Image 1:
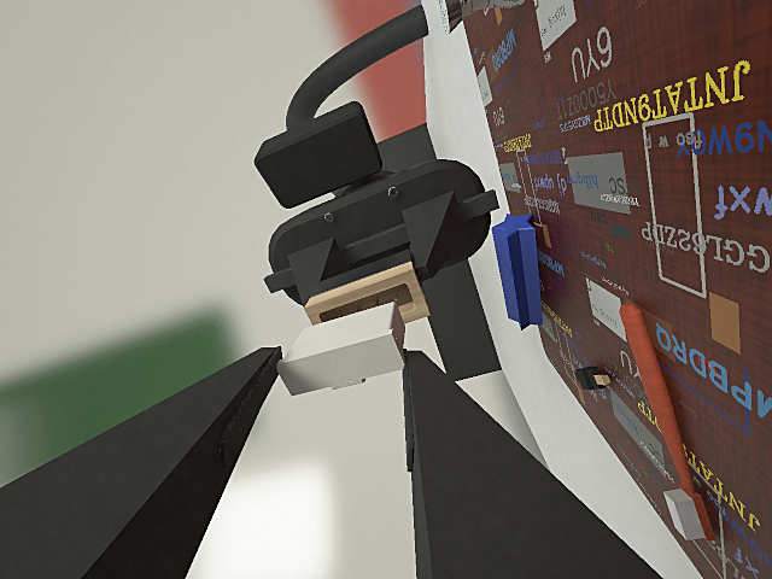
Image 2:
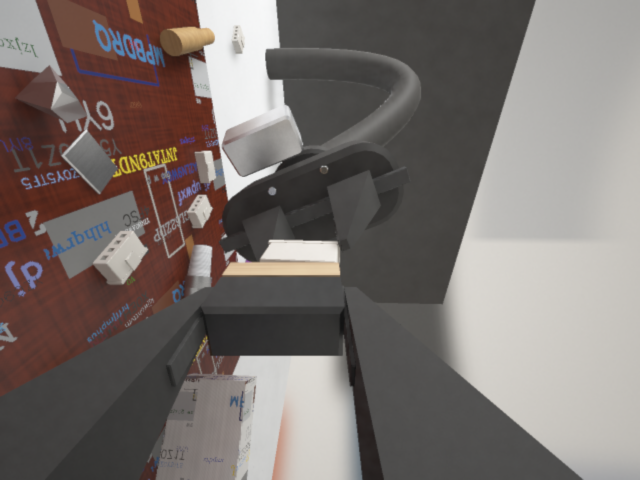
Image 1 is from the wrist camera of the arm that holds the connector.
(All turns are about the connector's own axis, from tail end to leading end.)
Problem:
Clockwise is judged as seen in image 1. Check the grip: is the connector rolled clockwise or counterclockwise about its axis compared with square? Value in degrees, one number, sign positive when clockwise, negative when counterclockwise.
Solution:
-21
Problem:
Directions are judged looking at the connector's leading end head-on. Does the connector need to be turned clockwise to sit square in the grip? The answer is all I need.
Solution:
No
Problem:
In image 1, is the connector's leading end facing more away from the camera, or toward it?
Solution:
Away
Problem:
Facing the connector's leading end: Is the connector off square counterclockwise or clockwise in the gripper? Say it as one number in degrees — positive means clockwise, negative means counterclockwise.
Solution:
21
